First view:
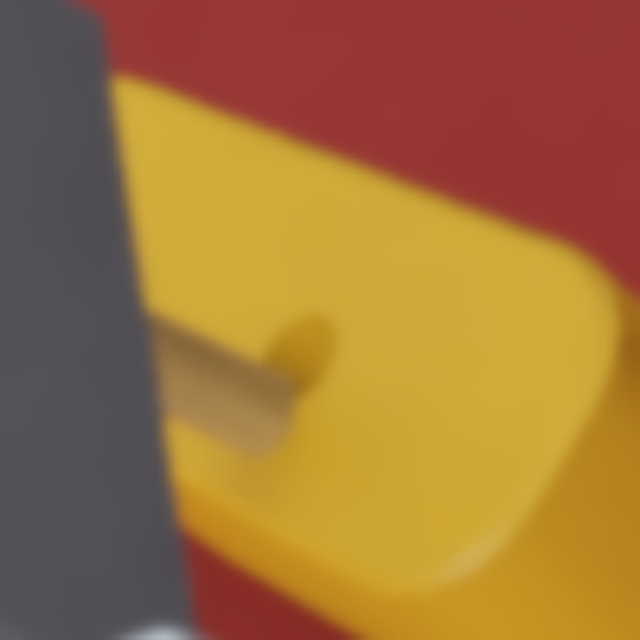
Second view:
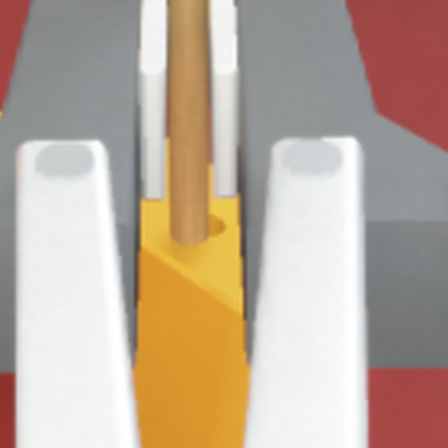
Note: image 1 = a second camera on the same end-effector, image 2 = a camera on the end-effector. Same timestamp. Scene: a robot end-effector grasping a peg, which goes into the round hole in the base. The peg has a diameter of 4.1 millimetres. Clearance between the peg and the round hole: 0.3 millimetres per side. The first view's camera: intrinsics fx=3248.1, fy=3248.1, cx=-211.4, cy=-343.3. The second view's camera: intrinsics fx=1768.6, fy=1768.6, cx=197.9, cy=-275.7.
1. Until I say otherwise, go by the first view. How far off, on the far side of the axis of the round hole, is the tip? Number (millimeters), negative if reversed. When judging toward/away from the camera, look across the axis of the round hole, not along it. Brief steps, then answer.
The first view: tip at (269, 416), round hole at (298, 357)
The second view: tip at (190, 234), round hole at (203, 224)
Let g be the gap along the axis, d the offset away from the first view's camera, and s the offset downward in the first view
s ≈ 2.9 mm
In the first view it looks -0.6 mm out along the axis: 0.78 g + 0.63 d - 0.01 s = -0.6
In the second view it looks -1.2 mm across the axis (right is positive): -0.67 d - 0.74 s = -1.2
Solving: g = 0.4 mm, d = -1.4 mm
Answer: -1.4
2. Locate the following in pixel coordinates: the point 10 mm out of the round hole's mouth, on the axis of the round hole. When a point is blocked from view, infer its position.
(159, 246)
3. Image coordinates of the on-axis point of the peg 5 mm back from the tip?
(189, 377)
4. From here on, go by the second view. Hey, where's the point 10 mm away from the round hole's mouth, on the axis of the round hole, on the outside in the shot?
(216, 139)
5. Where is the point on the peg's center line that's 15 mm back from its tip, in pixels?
(188, 111)
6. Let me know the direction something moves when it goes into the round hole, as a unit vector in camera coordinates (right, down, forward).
[-0.13, 0.95, 0.28]
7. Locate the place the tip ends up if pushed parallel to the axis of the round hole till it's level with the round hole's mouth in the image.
(189, 238)
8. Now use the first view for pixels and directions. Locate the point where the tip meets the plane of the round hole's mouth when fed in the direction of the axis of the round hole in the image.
(275, 421)
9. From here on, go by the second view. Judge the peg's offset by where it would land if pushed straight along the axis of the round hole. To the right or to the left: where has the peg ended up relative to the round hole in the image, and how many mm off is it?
To the left, 1.2 mm
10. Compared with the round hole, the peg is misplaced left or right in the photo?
Left
